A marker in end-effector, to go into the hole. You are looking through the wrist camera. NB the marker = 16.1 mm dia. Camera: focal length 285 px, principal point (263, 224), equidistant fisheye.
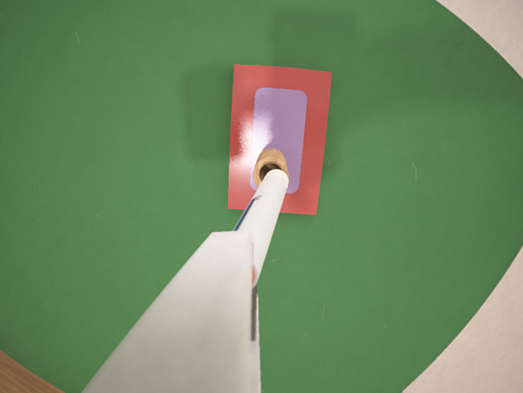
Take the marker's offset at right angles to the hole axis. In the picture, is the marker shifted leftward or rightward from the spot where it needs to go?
It's shifted rightward.
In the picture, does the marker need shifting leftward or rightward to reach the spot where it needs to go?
It needs shifting leftward.
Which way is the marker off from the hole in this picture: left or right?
right
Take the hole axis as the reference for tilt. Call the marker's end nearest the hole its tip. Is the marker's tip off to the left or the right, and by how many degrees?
The right, 8.0°
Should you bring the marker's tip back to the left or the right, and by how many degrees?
The left, 8.0°
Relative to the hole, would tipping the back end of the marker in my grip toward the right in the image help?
Yes
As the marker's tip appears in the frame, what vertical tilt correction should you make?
Tip tilted down
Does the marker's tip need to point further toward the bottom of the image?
Yes
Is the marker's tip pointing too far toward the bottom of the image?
No
